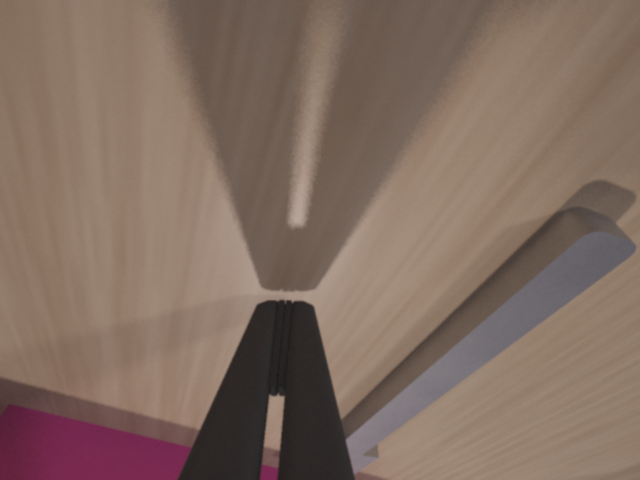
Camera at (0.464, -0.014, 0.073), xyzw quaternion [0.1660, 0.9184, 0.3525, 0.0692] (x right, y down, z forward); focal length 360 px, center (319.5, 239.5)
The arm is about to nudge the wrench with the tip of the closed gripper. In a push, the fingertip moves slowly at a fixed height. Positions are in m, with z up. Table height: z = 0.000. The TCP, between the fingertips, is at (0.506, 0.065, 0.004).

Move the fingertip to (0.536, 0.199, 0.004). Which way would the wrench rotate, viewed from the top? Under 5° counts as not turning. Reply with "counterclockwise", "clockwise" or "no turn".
counterclockwise

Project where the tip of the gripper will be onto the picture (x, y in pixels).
(335, 456)

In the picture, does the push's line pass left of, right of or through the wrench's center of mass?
Left of it
